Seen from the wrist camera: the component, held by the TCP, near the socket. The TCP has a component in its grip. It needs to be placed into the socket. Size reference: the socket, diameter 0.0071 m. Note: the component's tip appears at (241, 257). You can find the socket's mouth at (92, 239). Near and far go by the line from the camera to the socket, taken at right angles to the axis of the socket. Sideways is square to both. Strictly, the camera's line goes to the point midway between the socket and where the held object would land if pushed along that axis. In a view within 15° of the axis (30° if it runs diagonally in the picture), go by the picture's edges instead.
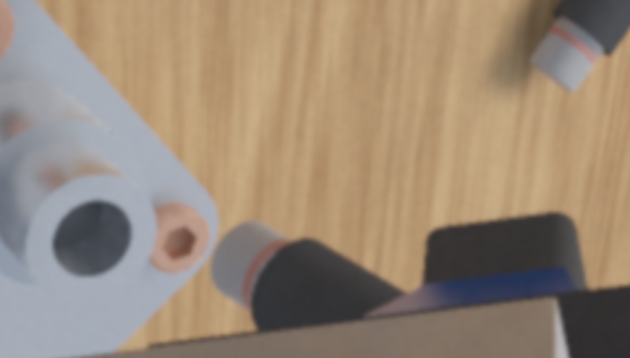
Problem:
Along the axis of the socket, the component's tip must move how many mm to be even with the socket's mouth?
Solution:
15 mm
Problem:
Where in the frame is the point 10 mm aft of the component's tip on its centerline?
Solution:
(329, 311)
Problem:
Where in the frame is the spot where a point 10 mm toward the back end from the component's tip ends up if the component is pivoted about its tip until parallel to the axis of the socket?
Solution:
(305, 315)
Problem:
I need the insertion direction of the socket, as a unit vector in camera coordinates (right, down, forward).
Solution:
[-0.58, -0.52, 0.63]
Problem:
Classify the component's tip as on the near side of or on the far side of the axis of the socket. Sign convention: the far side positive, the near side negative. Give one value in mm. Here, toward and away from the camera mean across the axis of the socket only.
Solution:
0
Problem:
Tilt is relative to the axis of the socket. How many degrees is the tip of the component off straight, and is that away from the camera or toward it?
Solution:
10°, toward the camera
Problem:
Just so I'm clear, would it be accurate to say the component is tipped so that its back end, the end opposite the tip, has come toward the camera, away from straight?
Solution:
No
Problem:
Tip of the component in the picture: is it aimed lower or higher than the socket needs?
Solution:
lower
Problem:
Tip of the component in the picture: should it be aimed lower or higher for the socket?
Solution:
higher
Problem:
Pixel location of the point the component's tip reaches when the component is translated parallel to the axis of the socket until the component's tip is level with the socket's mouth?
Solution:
(153, 178)
